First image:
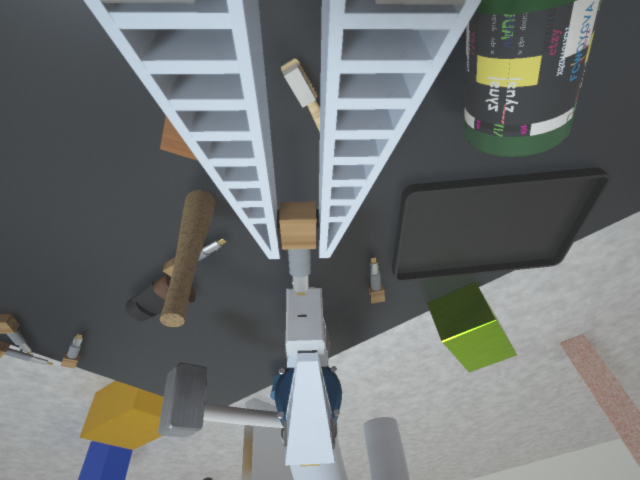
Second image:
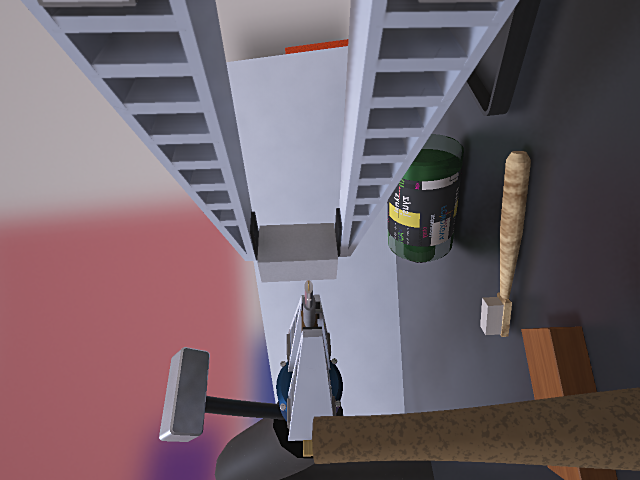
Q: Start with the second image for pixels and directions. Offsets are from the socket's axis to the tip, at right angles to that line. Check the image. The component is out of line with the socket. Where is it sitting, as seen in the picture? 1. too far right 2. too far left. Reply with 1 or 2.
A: 1

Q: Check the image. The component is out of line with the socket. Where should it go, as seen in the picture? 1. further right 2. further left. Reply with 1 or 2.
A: 2
